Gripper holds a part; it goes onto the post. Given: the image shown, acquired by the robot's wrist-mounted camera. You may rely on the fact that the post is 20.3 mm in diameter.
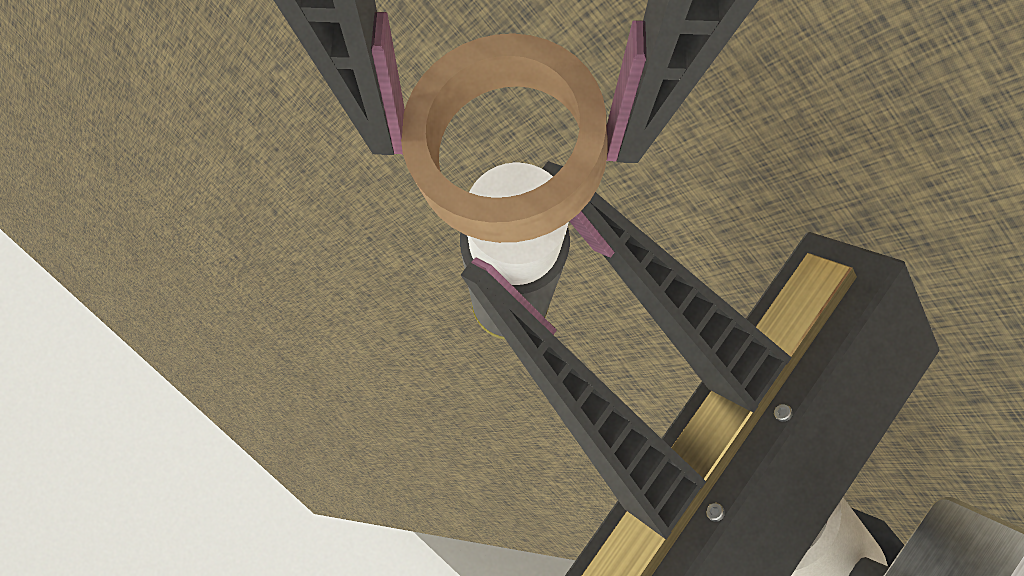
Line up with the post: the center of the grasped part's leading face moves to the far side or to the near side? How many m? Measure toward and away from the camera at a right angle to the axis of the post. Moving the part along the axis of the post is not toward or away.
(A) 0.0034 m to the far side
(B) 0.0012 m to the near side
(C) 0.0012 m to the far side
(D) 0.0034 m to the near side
B
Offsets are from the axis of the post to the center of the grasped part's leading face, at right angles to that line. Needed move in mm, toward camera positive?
1.2 mm
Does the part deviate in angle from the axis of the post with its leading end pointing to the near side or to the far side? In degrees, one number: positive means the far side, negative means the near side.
-5.7
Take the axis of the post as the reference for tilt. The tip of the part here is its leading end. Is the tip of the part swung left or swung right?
It's swung right.
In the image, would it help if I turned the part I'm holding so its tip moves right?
No
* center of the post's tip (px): (516, 212)
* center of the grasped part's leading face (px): (510, 151)
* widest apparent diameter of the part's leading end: 194 px
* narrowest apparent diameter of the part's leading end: 174 px
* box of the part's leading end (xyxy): [415, 66, 607, 243]
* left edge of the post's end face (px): (464, 210)
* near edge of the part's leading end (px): (503, 243)
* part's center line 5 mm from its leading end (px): (505, 137)
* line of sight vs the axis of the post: 15.3°
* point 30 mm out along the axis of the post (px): (520, 162)
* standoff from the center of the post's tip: 0.0314 m
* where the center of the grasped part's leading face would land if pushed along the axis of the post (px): (508, 206)
